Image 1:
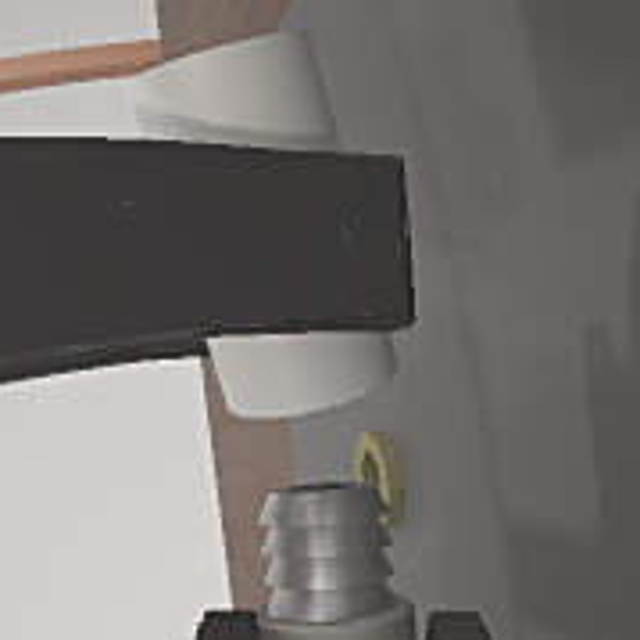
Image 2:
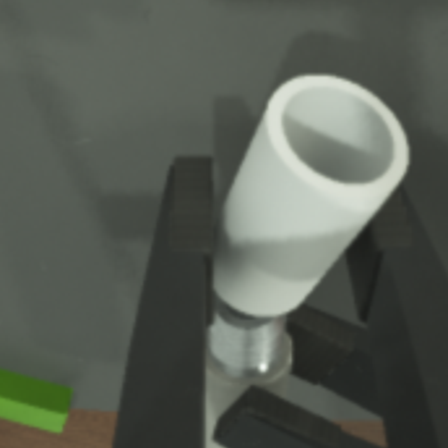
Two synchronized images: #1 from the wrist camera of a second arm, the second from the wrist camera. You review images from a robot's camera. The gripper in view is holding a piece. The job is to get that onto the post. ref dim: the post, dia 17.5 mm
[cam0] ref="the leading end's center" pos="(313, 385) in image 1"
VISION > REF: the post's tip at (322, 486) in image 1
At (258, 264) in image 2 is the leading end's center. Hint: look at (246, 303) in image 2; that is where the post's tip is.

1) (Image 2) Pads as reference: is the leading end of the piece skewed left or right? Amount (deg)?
13 degrees left
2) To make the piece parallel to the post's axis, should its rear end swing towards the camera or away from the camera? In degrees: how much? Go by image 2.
14 degrees away
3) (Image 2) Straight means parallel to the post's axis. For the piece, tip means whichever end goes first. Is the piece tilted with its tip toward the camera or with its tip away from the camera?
It's tilted 14° with its tip away from the camera.
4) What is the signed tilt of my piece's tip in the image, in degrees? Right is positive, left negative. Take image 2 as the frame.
-15°
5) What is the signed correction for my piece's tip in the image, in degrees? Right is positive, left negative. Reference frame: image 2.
15°
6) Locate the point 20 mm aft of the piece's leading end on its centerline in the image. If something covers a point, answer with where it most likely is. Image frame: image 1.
(270, 234)
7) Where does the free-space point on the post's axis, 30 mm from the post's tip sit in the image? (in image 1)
(300, 259)
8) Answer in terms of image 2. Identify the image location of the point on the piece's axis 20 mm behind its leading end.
(290, 213)
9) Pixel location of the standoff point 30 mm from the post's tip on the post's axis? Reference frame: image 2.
(250, 199)
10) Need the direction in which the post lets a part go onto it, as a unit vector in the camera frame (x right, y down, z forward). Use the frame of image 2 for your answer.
[0.01, 0.73, 0.68]
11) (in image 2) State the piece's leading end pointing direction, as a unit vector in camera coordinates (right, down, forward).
[-0.22, 0.52, 0.83]
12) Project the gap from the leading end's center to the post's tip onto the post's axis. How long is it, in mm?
13 mm
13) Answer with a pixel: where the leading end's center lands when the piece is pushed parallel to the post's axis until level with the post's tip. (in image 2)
(256, 306)
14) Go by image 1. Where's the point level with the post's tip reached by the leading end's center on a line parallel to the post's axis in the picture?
(322, 488)
